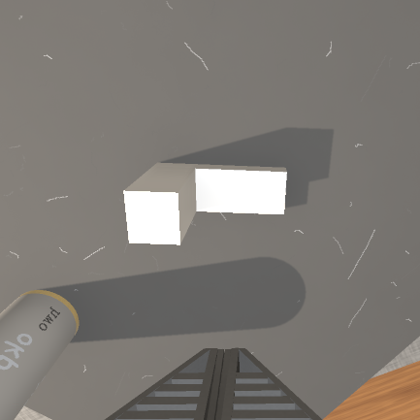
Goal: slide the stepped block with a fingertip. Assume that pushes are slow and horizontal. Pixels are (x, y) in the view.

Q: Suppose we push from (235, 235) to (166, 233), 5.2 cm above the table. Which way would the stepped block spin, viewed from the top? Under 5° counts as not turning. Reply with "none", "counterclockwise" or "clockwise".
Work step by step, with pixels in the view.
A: In the view, it goes mostly left.
The center of mass is at (190, 196). Projected to the push's height, it's at (181, 210).
The push's line passes below the center of mass.
Pushing left, below the center of mass, turns it clockwise.
Answer: clockwise
